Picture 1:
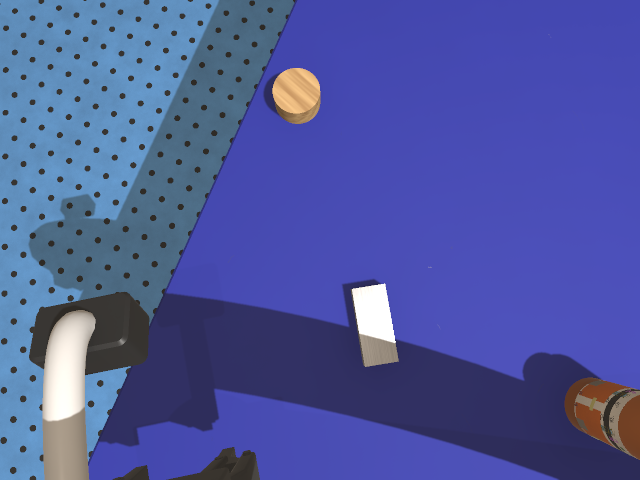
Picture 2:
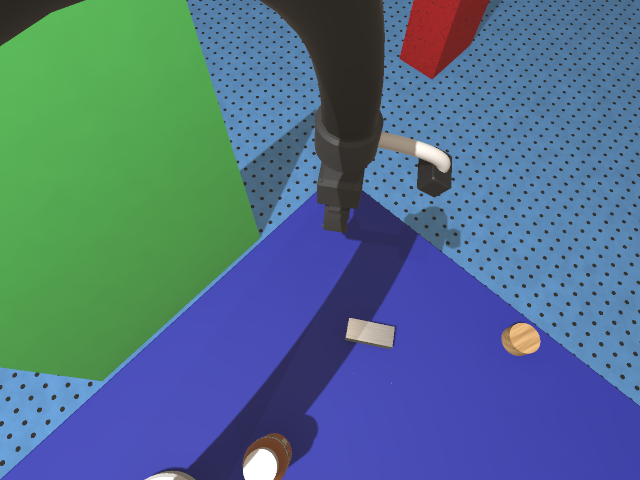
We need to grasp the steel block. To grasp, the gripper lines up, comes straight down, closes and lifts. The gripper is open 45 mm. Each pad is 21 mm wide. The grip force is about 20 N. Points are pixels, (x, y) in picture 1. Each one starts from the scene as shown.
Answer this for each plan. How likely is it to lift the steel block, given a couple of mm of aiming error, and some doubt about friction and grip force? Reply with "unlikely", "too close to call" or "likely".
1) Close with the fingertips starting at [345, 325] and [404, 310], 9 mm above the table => likely
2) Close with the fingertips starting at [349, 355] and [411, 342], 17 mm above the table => too close to call
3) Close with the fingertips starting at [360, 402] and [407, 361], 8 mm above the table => unlikely
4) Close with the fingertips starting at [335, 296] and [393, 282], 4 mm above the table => likely
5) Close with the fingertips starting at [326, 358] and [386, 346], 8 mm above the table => unlikely
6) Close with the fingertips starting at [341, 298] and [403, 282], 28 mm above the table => unlikely
